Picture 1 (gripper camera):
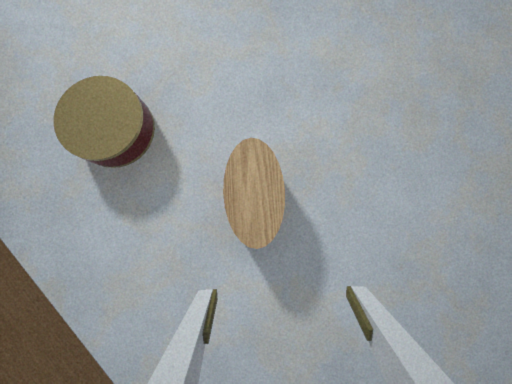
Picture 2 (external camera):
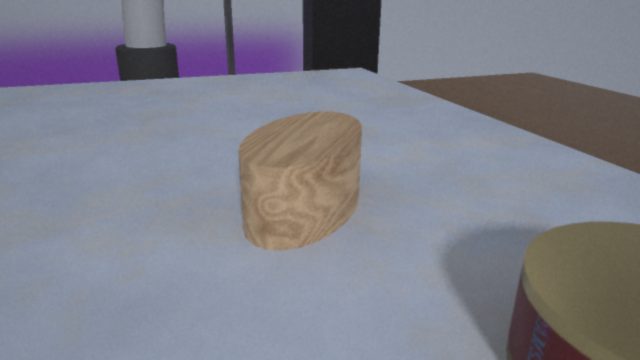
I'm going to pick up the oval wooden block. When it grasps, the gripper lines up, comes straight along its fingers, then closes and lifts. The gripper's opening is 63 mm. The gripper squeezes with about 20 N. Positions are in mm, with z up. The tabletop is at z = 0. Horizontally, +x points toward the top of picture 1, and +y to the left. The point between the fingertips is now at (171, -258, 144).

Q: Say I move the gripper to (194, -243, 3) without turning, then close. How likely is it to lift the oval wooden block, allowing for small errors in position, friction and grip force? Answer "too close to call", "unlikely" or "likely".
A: too close to call

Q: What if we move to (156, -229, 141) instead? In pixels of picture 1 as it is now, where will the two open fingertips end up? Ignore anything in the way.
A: (159, 325) and (286, 322)

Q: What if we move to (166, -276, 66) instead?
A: (256, 277) and (338, 275)
